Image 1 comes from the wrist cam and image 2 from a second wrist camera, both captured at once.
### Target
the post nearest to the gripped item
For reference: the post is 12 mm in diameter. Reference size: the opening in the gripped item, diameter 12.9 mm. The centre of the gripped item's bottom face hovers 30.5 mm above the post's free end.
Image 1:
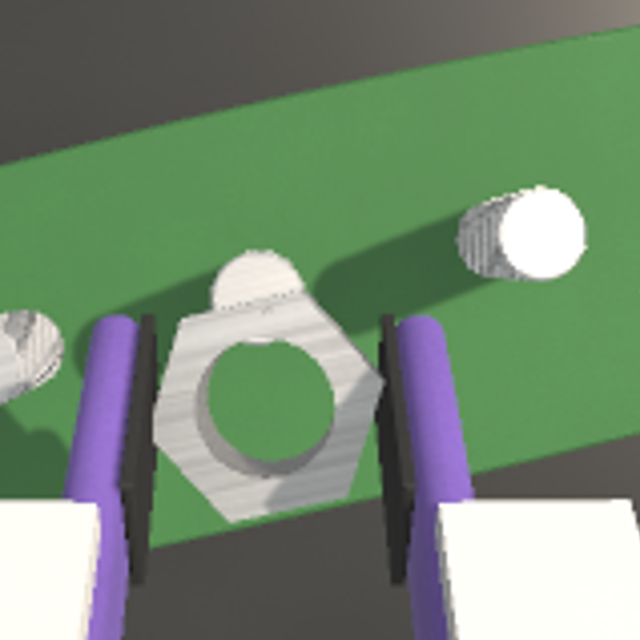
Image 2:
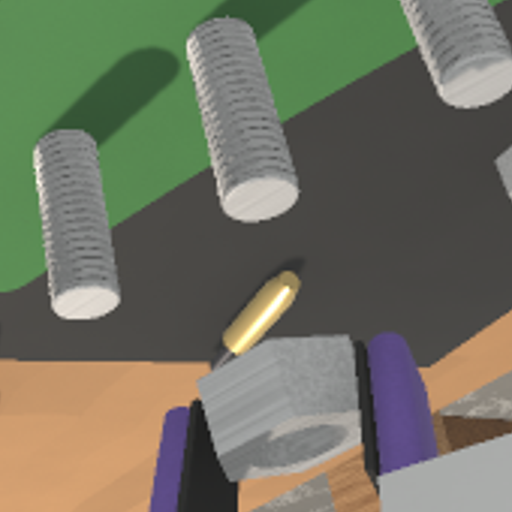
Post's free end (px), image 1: [258, 298]
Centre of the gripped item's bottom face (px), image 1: [271, 396]
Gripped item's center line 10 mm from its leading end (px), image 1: [264, 408]
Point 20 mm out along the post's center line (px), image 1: [256, 303]
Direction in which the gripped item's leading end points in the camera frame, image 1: [0.07, -0.10, 0.99]
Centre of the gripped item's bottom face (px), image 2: [275, 373]
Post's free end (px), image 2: [261, 201]
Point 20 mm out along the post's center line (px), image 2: [292, 319]
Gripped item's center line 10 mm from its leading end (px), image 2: [298, 445]
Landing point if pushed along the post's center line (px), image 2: [227, 177]
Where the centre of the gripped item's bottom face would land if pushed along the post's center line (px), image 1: [270, 370]
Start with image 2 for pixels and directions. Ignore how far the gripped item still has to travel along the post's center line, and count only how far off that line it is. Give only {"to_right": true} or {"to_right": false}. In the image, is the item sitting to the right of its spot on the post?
{"to_right": false}
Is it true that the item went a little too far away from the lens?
No
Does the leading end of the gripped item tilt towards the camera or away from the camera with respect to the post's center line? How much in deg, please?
1° away
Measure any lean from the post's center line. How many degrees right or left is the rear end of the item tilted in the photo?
4° right.
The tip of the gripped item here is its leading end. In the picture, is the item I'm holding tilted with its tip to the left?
Yes
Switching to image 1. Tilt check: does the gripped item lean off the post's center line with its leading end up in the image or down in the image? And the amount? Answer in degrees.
0°
